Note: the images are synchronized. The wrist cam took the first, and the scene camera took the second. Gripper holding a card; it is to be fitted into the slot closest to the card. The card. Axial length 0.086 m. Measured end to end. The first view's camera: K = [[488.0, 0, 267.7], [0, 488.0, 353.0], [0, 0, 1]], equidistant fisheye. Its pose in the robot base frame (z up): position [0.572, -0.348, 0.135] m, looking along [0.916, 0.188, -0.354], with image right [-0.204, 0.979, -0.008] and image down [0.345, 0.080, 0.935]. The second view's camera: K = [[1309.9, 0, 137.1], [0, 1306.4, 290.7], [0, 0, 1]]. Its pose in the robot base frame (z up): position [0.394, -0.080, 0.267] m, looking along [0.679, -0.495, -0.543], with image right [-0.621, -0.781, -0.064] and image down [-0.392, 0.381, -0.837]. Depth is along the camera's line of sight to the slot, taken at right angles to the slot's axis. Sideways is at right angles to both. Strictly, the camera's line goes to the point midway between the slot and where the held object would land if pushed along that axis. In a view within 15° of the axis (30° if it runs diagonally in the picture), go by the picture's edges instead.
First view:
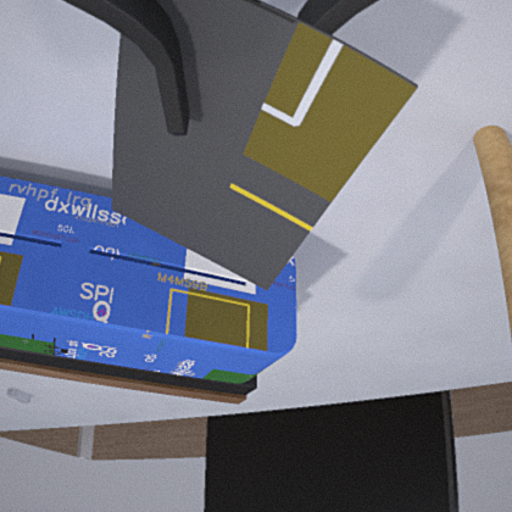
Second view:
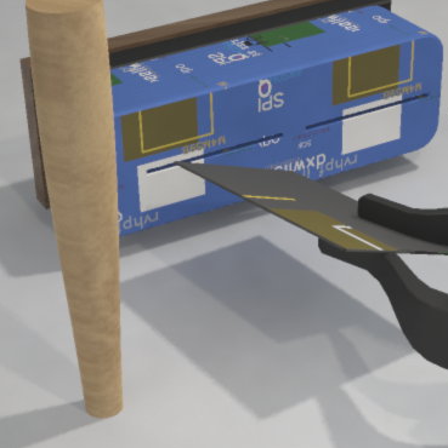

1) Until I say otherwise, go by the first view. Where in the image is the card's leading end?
(188, 248)

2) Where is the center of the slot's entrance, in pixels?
(170, 266)

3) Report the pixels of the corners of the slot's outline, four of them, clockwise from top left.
(92, 248), (244, 280), (243, 284), (92, 252)

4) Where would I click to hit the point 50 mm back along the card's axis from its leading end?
(222, 140)

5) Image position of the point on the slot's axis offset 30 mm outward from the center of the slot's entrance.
(198, 217)

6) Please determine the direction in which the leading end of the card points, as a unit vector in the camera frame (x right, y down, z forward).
[-0.28, 0.28, 0.92]

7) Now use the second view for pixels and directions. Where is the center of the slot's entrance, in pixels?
(216, 153)

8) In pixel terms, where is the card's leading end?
(235, 167)

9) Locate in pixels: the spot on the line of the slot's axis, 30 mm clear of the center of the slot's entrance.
(257, 187)

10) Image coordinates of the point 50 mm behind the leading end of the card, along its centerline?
(330, 213)

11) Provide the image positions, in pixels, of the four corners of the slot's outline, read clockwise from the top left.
(149, 170), (280, 133), (280, 137), (149, 173)

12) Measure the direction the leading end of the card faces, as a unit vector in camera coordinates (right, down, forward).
[-0.55, -0.37, 0.75]

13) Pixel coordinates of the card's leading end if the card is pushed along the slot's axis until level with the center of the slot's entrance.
(212, 148)

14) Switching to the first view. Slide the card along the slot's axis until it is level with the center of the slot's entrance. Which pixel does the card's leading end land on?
(173, 273)

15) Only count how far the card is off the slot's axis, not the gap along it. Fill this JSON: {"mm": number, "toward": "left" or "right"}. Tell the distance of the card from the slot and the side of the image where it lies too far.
{"mm": 2.1, "toward": "right"}

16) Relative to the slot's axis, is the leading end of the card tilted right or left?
Right

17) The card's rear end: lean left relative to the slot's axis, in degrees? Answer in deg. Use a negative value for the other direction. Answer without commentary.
6.9

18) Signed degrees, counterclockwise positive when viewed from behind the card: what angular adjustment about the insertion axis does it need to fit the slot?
+22.1

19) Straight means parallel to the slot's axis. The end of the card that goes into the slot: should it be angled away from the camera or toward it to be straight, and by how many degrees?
Toward the camera, 6.6°

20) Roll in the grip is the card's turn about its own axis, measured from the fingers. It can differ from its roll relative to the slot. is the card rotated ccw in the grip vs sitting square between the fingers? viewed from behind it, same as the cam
no

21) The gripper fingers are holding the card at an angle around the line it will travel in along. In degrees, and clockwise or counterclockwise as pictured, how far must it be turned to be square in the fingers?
24.0 degrees, counterclockwise

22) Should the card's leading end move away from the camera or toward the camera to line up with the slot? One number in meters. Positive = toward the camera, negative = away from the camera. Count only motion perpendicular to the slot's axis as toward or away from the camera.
-0.0018

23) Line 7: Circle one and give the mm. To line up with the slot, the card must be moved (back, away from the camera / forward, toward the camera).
Back, away from the camera, 1.8 mm
